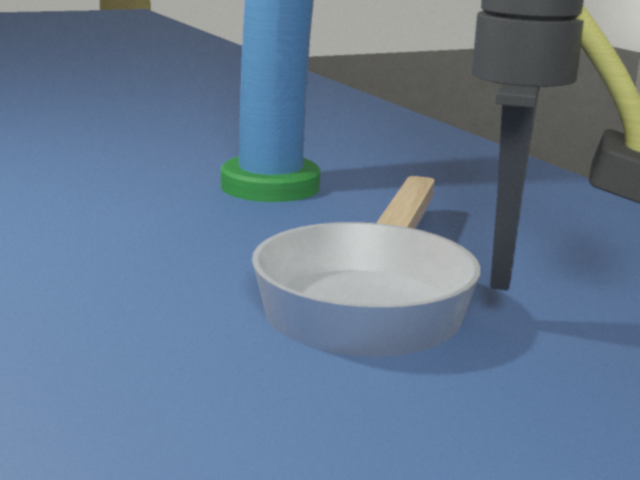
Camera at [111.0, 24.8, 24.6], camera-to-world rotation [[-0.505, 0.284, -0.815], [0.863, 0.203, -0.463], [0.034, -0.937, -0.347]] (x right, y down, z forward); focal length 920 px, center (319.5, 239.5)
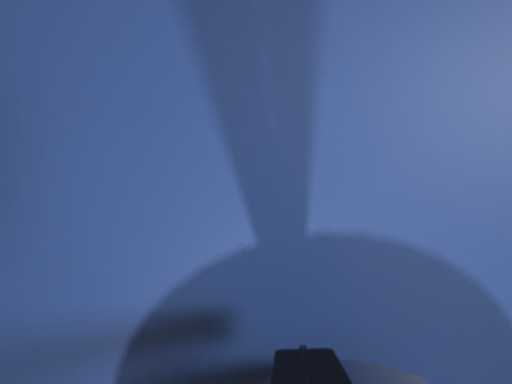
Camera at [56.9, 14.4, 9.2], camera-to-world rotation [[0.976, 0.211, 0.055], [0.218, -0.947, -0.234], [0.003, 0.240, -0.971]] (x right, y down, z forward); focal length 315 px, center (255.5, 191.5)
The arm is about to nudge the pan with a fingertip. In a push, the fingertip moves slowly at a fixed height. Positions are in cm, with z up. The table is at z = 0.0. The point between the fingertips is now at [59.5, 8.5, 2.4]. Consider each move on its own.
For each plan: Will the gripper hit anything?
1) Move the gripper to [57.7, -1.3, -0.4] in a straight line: Yes.
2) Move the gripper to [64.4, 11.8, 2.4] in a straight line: No.
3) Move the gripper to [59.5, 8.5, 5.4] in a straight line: No.
